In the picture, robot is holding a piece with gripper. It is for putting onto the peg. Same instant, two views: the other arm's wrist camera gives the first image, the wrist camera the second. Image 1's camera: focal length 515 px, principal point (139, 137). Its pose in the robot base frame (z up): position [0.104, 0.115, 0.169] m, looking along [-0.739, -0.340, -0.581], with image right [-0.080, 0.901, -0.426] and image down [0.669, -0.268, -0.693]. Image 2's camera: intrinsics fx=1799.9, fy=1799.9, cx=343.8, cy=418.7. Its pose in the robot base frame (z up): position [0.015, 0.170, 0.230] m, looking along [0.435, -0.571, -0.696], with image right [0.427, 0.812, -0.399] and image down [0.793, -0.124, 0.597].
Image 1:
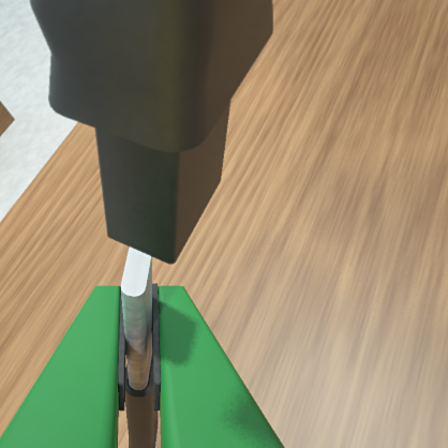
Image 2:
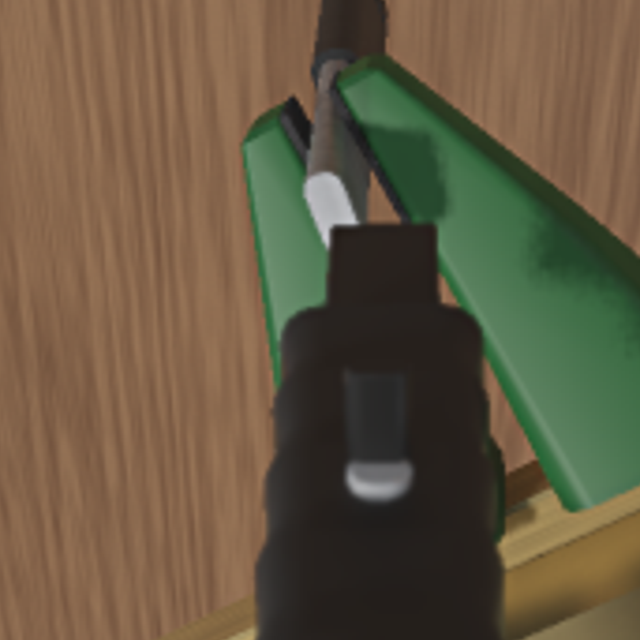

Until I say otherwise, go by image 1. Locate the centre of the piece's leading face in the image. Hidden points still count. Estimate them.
(166, 207)
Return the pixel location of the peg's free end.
(136, 267)
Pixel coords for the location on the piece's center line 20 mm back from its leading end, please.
(169, 55)
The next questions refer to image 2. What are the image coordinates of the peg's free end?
(335, 219)
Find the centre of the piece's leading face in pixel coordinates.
(384, 301)
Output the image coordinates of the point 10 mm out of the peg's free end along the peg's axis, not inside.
(330, 271)
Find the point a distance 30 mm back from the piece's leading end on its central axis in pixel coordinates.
(383, 531)
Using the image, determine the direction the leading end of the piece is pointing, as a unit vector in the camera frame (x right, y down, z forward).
[0.02, -0.52, 0.85]
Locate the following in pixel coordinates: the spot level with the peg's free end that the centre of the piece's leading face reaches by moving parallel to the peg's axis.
(387, 221)
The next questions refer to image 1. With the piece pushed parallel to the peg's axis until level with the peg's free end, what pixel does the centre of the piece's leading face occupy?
(164, 282)
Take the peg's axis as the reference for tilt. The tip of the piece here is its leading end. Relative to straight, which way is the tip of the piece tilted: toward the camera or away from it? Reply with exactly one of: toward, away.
away
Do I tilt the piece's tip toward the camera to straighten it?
Yes.
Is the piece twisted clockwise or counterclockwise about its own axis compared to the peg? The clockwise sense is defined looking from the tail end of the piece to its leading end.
clockwise
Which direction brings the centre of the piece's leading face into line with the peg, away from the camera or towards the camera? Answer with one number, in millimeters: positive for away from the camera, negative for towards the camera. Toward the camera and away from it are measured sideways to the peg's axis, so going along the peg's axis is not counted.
2.2
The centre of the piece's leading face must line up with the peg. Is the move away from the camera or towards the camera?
away
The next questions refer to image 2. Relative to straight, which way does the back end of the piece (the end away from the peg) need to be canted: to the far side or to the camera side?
Camera side
